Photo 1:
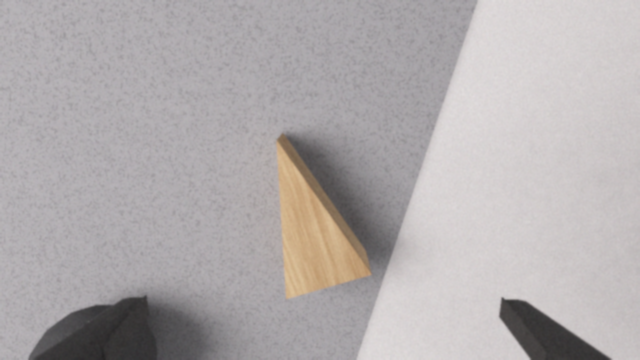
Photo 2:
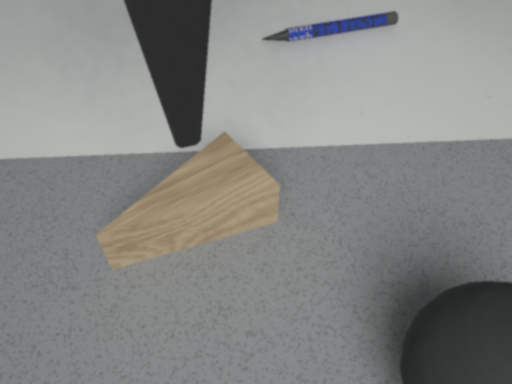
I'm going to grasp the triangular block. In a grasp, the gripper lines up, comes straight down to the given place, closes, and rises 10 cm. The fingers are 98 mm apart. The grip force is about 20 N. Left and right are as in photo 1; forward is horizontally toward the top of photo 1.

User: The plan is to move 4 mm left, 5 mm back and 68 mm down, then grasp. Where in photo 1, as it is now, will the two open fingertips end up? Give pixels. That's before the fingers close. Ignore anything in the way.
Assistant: [207, 230] and [422, 231]

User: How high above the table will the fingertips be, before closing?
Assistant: 24 mm

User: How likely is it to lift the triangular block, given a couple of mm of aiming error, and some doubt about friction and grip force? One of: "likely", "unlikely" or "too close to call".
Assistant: too close to call
